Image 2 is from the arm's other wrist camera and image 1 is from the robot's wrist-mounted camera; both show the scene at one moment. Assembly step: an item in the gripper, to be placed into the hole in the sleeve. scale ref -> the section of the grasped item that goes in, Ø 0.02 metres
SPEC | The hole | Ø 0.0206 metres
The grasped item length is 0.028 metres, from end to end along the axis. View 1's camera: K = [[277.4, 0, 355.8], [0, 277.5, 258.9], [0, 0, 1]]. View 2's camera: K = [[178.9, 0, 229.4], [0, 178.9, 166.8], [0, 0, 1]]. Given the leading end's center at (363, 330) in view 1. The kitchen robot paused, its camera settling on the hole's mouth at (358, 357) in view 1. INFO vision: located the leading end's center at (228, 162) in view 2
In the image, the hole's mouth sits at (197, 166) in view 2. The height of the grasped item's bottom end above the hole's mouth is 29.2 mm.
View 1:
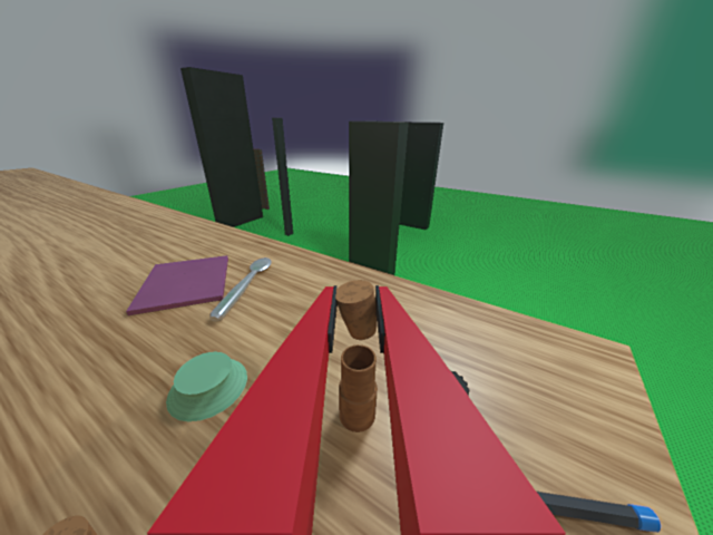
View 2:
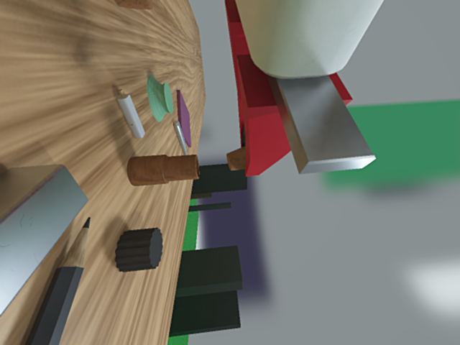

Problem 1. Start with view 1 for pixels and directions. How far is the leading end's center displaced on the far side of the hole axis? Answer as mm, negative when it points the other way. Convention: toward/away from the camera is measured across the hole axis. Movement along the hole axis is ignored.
-7

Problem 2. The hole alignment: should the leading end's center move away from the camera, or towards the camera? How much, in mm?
7 mm away
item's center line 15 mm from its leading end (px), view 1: (358, 309)
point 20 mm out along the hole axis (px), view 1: (359, 333)
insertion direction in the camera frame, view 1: [-0.01, 0.89, 0.45]
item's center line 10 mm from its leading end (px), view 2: (239, 159)
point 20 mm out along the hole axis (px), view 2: (218, 164)
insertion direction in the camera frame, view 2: [-1.00, 0.08, -0.06]
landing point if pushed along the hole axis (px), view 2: (196, 164)
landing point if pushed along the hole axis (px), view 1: (361, 366)

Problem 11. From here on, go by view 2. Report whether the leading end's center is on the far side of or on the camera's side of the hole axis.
camera's side

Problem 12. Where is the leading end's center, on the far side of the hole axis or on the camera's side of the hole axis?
camera's side

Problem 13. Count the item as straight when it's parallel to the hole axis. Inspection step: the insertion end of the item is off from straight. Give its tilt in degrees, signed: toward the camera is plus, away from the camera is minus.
5°

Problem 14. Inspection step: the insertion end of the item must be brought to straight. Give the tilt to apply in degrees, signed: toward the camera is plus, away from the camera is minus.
-5°
